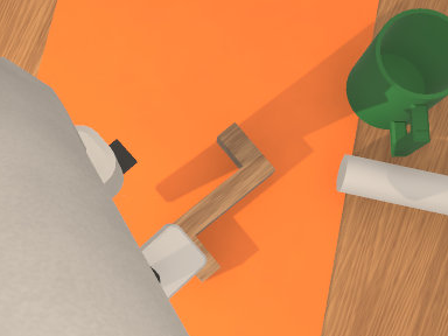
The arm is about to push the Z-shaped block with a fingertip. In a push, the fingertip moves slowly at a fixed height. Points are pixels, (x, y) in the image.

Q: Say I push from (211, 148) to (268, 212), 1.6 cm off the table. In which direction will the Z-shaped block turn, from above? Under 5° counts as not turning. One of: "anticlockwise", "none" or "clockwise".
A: clockwise
